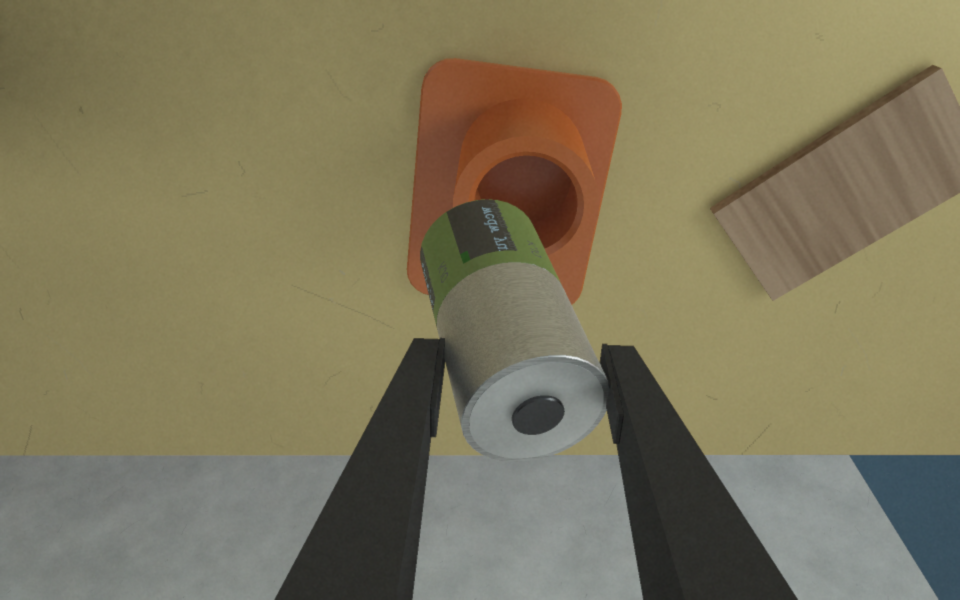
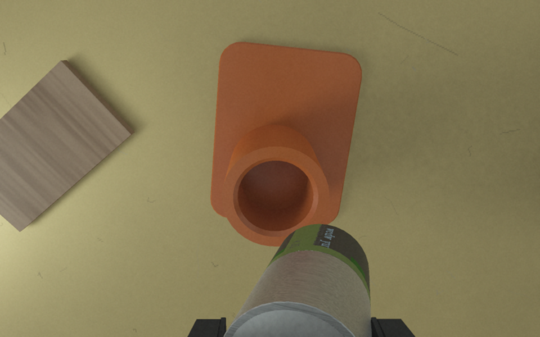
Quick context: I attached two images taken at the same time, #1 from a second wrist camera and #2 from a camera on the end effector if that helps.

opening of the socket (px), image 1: (525, 207)
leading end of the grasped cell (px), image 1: (478, 249)
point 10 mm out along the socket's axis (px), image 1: (526, 219)
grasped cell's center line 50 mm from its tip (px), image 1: (524, 376)
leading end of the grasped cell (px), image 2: (321, 268)
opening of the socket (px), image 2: (275, 198)
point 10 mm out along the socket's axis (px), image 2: (276, 206)
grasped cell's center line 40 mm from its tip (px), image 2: (305, 326)
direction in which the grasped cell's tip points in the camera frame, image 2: [0.22, -0.13, 0.97]
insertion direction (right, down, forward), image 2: [-0.01, -0.30, 0.95]
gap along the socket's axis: 49.3 mm
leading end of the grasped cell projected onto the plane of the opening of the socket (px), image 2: (307, 212)
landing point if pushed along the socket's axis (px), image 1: (482, 186)

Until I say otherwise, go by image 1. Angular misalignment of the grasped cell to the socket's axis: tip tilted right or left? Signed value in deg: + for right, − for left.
-13

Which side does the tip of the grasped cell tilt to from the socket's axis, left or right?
left

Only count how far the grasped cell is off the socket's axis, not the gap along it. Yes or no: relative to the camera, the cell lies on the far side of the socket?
No

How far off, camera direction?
7.8 mm too close to the camera.

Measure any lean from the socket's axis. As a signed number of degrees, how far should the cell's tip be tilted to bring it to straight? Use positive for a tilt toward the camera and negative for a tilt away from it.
-10°

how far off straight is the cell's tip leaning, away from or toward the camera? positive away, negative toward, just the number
-10°
